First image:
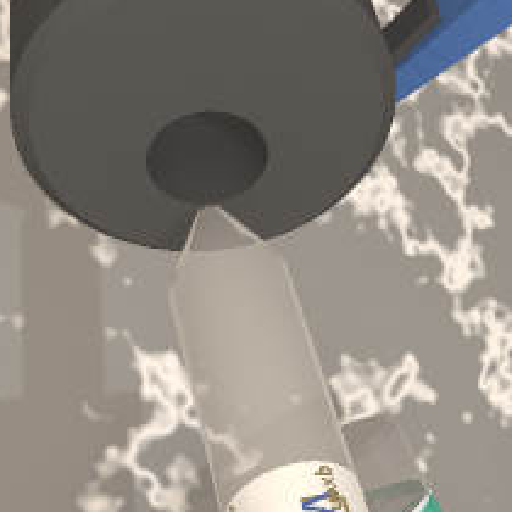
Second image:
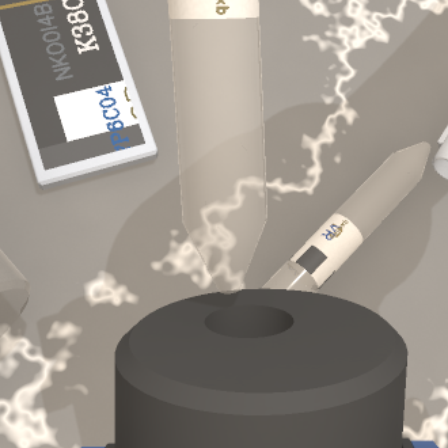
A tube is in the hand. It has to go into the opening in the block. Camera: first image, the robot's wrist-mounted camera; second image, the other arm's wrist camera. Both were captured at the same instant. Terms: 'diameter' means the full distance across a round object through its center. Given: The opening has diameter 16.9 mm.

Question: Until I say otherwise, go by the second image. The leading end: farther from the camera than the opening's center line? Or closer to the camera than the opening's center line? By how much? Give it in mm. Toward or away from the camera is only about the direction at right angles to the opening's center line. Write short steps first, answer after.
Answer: The second image: leading end at (229, 289), opening at (249, 320)
The first image: leading end at (210, 216), opening at (208, 158)
Let g be the gap along the axis, d the offset away from the second image's camera, and s the offset to the right in the second image
s ≈ -4.0 mm
In the second image it looks 6.0 mm out along the axis: 0.93 g + 0.37 d + 0.01 s = 6.0
In the first image it looks -0.9 mm across the axis (right is positive): -0.64 d - 0.77 s = -0.9
Solving: g = 4.0 mm, d = 6.2 mm
Answer: farther, 6.2 mm

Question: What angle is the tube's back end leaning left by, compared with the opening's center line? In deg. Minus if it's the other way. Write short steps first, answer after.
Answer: Leading end at (229, 289)
50 mm back along its center line: (215, 34)
If it were straight, that would be at (235, 34)
The difference has a component of 19.3 px left
At about 5.49 px/mm, that's 19.3 / 5.49 = 3.5 mm
Its back end leans asin(3.5 / 50) = 4° that way, so its leading end points right
Answer: 4

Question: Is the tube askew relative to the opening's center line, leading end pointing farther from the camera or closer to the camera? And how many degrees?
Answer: farther, 2°

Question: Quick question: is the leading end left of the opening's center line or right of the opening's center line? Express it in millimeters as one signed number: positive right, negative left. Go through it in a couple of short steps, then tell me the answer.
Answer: Leading end at (229, 289), opening at (249, 320)
Gap along the axis ≈ 4.0 mm
Pushed straight in, it lands at (228, 309)
Its miss has a component of 20.9 px left
Scale that way ≈ 5.2 px/mm
Offset = 20.9 / 5.2 = 4.0 mm
Answer: -4.0
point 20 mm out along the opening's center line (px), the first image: (222, 252)
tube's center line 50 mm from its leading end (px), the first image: (287, 487)
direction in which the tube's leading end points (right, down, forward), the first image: [-0.37, -0.63, 0.69]
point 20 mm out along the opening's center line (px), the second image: (252, 219)
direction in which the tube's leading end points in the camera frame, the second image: [0.01, 0.98, 0.21]
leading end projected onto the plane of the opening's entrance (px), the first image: (207, 198)

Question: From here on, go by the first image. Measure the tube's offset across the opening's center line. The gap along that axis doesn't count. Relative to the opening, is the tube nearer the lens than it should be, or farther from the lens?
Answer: Farther
